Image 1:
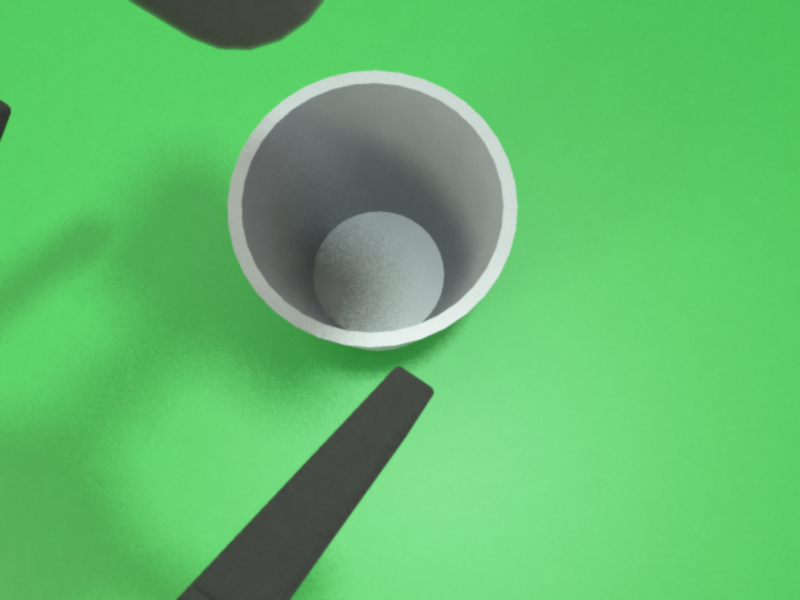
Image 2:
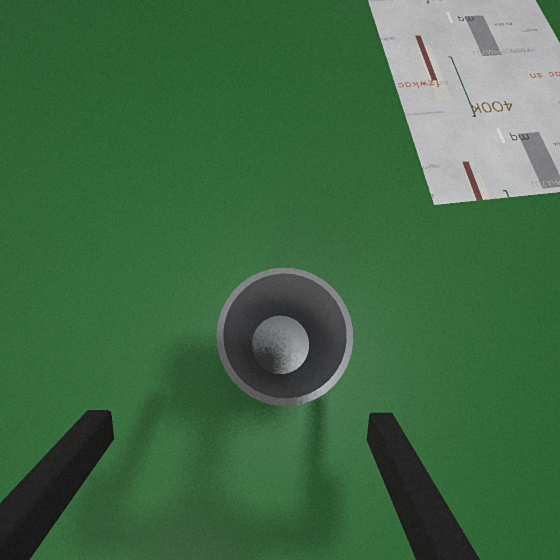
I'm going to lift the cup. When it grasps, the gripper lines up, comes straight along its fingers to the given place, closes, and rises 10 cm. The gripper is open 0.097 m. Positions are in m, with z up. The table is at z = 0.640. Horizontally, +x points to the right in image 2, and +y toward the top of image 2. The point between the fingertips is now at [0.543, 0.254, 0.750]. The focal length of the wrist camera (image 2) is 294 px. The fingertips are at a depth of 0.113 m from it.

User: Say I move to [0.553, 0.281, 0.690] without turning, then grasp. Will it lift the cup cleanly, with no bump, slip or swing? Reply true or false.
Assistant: true
